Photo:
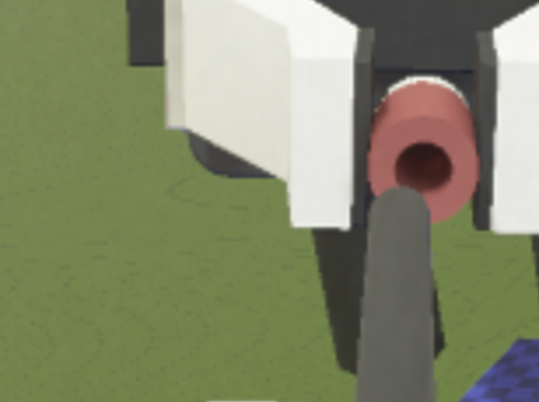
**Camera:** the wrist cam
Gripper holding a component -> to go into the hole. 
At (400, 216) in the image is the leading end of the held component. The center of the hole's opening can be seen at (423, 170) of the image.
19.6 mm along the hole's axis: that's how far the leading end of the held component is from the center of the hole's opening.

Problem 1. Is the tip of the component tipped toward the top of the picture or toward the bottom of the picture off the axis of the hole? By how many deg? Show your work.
Tip at (400, 216)
50 mm back along its center line: (395, 370)
If it were straight, that would be at (395, 370)
The difference has a component of 0.0 px toward the bottom of the picture
At about 11.1 px/mm, that's 0.0 / 11.1 = 0.0 mm
Its rear end leans asin(0.0 / 50) = 0° that way
=> 0 deg
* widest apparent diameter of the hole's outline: 59 px
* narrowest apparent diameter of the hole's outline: 57 px
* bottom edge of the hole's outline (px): (422, 199)
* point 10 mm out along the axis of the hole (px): (423, 191)
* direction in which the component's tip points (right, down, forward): [0.03, -0.41, 0.91]
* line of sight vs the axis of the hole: 14 deg
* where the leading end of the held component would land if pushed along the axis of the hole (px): (401, 172)
